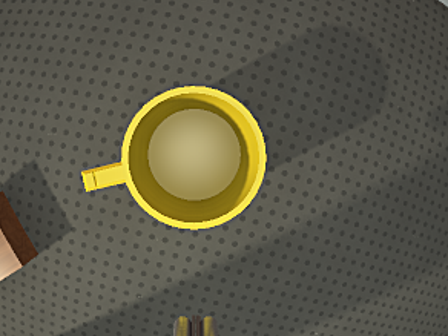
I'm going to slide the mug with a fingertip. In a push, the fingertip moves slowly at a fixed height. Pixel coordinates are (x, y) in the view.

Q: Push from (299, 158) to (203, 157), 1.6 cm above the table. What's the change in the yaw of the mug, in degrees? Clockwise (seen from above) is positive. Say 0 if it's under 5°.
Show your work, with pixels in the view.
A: In the view, it goes mostly left.
The center of mass is at (184, 157).
The push's line passes through the center of mass.
Pushing left, through the center of mass, slides it with almost no turn.
Answer: 0
